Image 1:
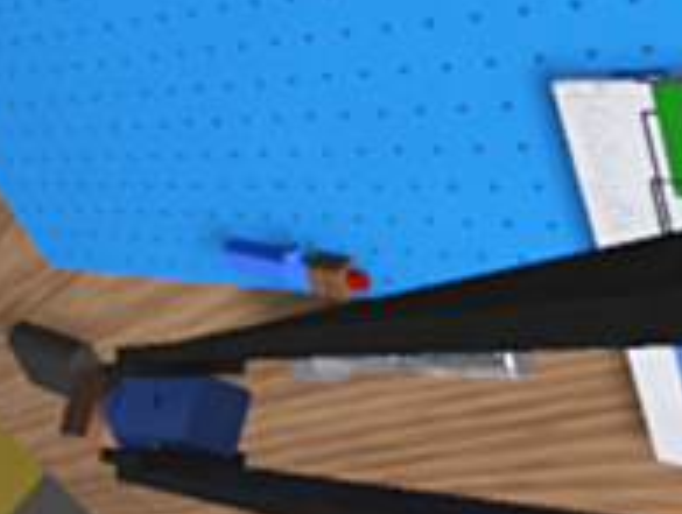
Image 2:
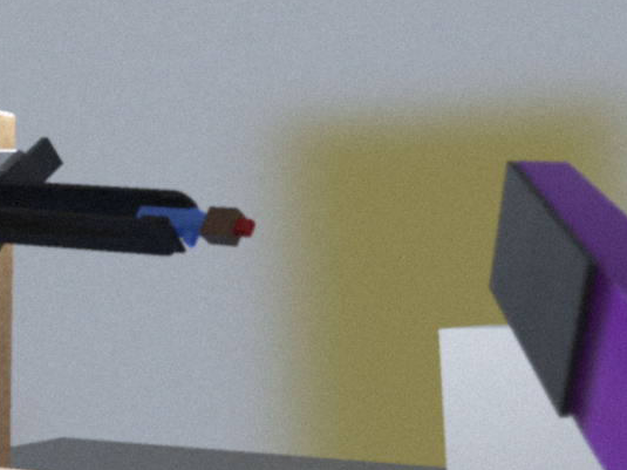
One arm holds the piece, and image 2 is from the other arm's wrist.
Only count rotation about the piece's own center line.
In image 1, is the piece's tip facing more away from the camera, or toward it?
away

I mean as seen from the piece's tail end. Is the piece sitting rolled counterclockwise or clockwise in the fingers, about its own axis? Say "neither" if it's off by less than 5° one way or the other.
clockwise
